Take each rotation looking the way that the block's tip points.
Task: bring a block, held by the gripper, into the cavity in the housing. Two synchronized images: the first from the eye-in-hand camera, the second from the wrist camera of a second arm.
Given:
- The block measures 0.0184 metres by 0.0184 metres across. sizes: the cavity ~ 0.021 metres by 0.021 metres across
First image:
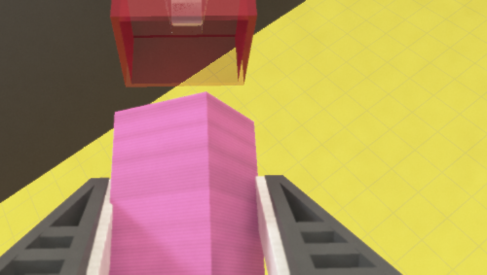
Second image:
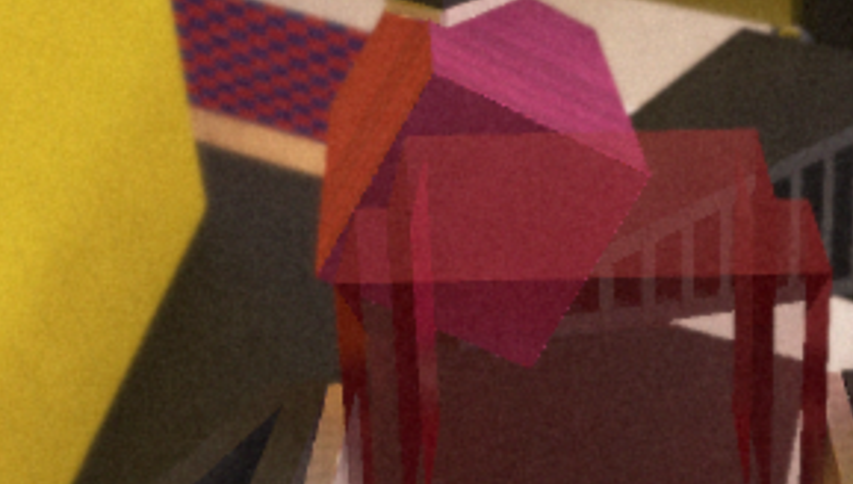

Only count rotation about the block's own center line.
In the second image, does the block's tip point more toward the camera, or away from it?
toward
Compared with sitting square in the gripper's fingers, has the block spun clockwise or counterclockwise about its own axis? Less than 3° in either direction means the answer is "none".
counterclockwise
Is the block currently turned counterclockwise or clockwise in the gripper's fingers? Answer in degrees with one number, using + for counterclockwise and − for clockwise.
31.0
